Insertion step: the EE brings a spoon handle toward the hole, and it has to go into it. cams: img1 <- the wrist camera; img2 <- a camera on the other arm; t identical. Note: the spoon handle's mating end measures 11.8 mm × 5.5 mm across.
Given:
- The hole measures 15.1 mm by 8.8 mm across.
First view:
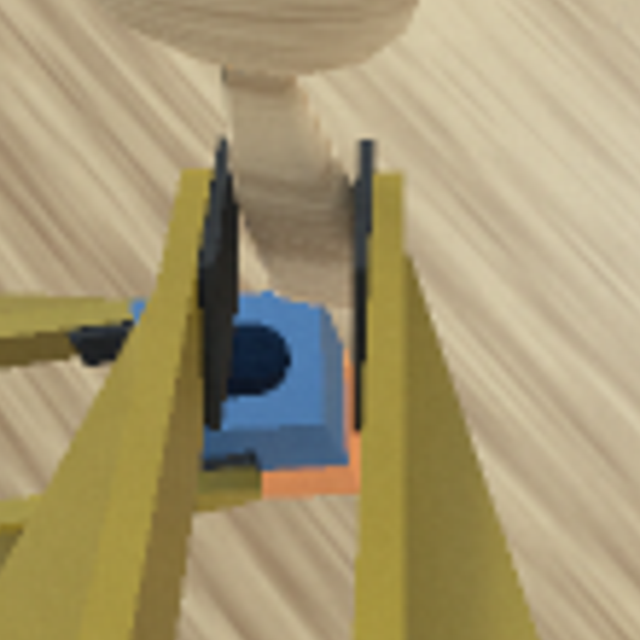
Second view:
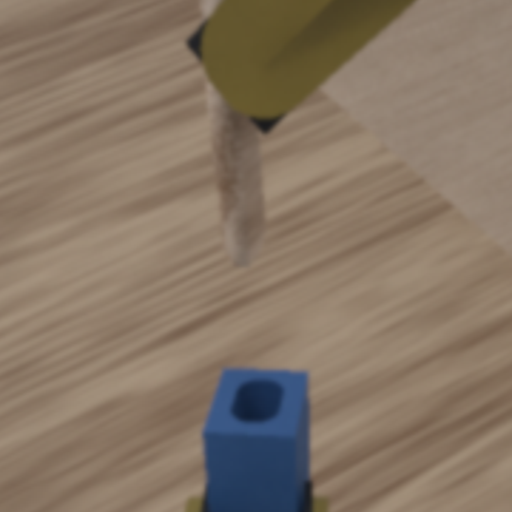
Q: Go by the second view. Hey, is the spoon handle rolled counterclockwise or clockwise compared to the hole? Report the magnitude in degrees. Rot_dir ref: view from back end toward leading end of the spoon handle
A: Clockwise, 13°
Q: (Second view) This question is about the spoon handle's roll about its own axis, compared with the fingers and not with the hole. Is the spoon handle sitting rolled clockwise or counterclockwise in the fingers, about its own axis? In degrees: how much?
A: Clockwise, 9°
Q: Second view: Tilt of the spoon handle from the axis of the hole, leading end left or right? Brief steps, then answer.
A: Leading end at (246, 259)
20 mm back along its center line: (236, 147)
If it were straight, that would be at (241, 148)
The difference has a component of 4.1 px left
At about 5.94 px/mm, that's 4.1 / 5.94 = 0.7 mm
Its back end leans asin(0.7 / 20) = 2° that way, so its leading end points right
Final answer: Right
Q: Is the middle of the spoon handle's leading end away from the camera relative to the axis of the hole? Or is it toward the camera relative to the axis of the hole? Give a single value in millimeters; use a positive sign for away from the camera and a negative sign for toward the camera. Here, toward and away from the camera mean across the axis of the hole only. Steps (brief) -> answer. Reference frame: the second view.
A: The second view: leading end at (246, 259), hole at (257, 400)
The first view: leading end at (324, 290), hole at (227, 361)
Let g be the gap along the axis, d the offset away from the second view's camera, and s the offset to the right in the second view
s ≈ -0.8 mm
In the second view it looks 25.2 mm out along the axis: 0.85 g + 0.52 d = 25.2
In the first view it looks 13.1 mm across the axis (right is positive): 0.92 d - 0.4 s = 13.1
Solving: g = 21.1 mm, d = 13.9 mm
Final answer: 13.9
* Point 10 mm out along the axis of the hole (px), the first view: (215, 345)
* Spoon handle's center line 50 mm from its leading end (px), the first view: (279, 145)
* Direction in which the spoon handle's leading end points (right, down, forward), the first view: [0.04, 0.31, 0.95]
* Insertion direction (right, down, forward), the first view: [0.05, 0.27, 0.96]
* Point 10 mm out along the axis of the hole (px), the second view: (255, 351)
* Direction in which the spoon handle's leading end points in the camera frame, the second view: [0.04, 0.80, 0.59]
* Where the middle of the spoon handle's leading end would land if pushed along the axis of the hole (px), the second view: (251, 362)
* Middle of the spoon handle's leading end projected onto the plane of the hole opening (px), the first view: (340, 328)
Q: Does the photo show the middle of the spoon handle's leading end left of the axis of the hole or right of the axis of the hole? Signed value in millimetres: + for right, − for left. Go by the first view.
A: 13.5
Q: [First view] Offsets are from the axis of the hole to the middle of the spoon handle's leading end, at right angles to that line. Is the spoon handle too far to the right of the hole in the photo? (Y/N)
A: Y
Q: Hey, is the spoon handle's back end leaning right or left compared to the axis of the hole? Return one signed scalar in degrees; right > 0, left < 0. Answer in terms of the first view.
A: 1
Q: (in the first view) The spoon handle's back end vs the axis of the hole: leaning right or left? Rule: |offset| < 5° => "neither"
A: neither
